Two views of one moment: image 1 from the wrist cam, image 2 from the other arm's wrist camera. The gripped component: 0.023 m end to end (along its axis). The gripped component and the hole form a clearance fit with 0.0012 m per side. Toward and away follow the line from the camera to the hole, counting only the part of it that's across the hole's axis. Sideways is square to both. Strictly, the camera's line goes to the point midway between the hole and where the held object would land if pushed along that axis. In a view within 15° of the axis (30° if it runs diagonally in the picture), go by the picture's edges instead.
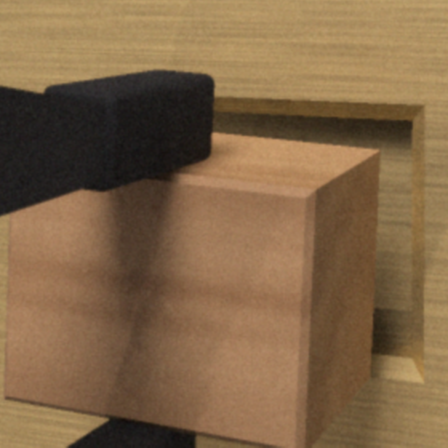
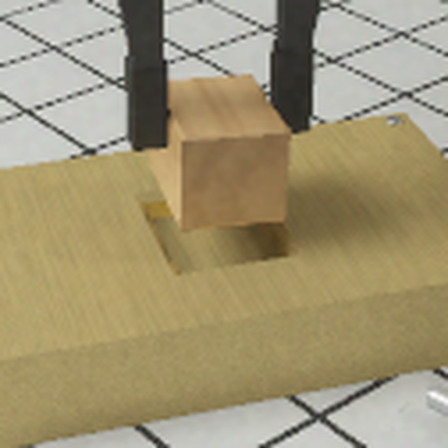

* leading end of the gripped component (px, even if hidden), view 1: (240, 244)
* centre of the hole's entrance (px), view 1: (266, 231)
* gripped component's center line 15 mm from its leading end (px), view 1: (185, 278)
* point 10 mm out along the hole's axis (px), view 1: (232, 248)
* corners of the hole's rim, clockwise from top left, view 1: (136, 109), (407, 122), (406, 363), (135, 332)
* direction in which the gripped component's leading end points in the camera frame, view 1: [0.33, -0.03, 0.94]
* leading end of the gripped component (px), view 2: (215, 195)
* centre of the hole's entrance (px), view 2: (215, 223)
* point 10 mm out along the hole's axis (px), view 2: (215, 186)
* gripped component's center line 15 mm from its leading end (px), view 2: (218, 137)
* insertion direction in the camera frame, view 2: [-0.01, 0.80, 0.60]
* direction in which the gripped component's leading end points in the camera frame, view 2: [-0.03, 0.82, 0.56]
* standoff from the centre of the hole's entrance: 7.6 mm
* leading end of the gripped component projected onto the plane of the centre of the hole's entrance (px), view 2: (215, 223)
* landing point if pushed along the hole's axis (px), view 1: (266, 231)
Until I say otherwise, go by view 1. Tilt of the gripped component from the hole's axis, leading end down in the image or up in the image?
up
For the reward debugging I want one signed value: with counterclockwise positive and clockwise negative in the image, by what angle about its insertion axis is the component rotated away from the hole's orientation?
-3.0°
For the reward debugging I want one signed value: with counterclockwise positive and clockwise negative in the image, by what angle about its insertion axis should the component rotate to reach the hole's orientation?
3.0°
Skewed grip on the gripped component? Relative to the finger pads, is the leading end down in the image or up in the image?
up
